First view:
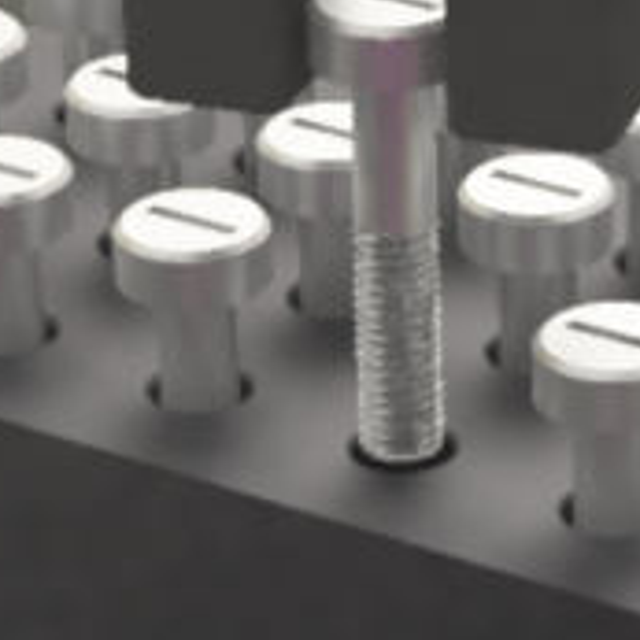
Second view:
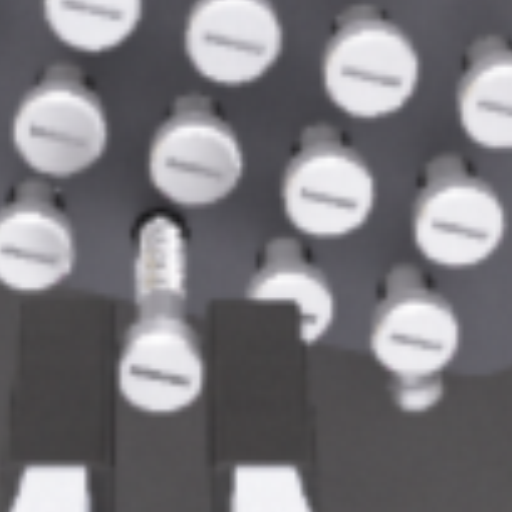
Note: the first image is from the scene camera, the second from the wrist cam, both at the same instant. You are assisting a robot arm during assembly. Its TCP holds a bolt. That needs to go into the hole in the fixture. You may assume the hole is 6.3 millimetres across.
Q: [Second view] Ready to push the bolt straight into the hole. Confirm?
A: Yes. It's lined up and straight, so guide it straight in.
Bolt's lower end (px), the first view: [401, 444]
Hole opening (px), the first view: [402, 446]
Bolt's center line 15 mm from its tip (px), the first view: [395, 214]
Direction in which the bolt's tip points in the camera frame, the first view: [0.02, 0.85, 0.53]
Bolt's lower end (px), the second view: [160, 237]
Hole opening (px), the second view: [160, 234]
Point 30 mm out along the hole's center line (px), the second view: [160, 380]
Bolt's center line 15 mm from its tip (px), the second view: [160, 306]
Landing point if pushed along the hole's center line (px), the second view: [160, 236]
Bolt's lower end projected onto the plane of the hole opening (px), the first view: [401, 449]
